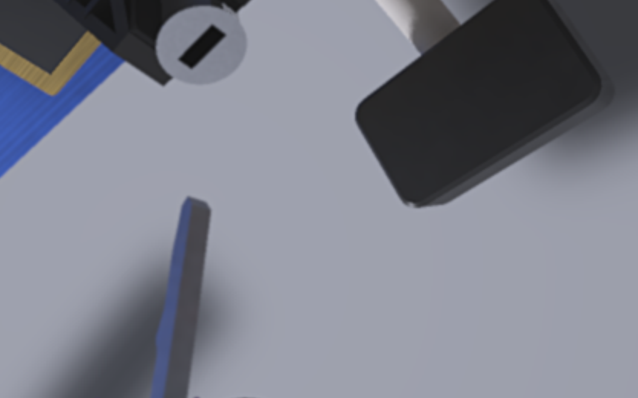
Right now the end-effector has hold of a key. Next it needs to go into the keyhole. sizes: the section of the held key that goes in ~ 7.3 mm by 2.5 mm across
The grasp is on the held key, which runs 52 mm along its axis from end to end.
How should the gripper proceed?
Tilt the key's back end 10 degrees to the right and 6 degrees nearer to the camera, pivoting on its tip. Turn it 21 degrees clockwise, as seen from its back end. Move the key 2.7 mm to the right and 2.7 mm nearer to the camera. Then slide it straight in.
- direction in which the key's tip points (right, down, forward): [0.13, -0.84, 0.53]
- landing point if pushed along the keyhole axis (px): [184, 64]
